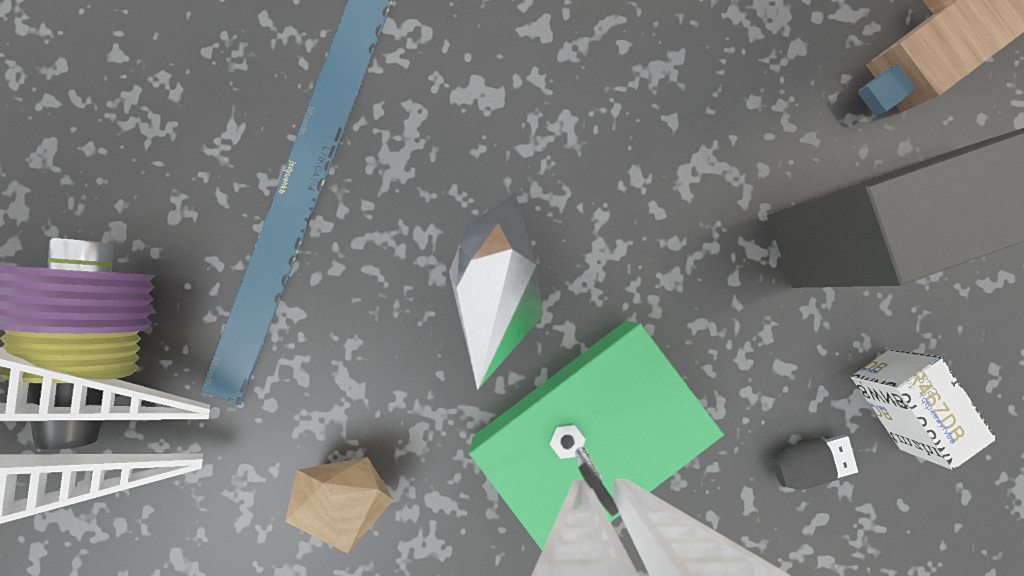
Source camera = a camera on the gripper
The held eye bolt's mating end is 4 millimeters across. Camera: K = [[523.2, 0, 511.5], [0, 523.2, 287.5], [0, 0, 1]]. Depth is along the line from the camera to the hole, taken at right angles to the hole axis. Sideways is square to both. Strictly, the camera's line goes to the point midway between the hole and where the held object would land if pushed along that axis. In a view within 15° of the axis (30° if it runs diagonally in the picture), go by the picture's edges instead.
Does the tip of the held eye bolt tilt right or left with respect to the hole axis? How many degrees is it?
0°
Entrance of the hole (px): (567, 441)
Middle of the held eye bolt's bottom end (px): (580, 452)
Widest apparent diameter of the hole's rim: 14 px
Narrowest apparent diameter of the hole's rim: 14 px
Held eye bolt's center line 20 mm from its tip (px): (591, 475)
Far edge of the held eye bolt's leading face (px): (583, 458)
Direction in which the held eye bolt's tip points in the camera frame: [-0.02, 0.01, 1.00]
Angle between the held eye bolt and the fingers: 0°
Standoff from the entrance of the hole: 16.6 mm
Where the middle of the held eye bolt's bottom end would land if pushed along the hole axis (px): (573, 438)
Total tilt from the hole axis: 0°
